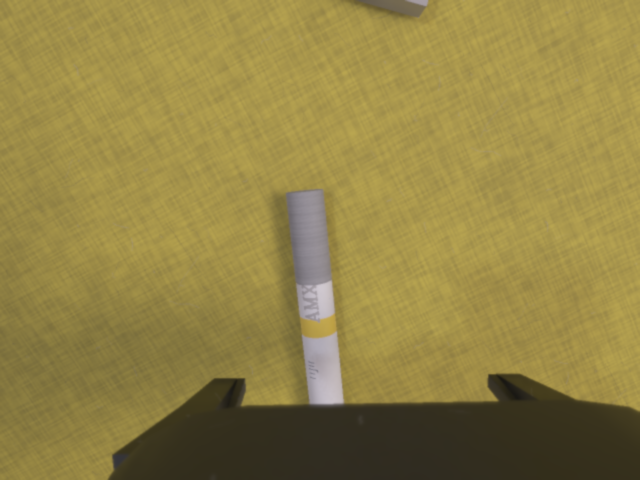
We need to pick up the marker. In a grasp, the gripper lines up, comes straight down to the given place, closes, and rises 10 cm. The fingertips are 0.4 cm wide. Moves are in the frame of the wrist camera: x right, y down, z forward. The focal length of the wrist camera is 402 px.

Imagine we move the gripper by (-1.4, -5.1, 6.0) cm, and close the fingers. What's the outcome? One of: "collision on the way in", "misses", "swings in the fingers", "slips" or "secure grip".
secure grip

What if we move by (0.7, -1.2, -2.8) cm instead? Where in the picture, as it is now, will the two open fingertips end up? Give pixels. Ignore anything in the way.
(256, 374) and (573, 369)

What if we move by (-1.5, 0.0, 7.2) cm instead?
(241, 329) and (390, 326)

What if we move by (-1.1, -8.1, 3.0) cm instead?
(231, 130) and (423, 128)
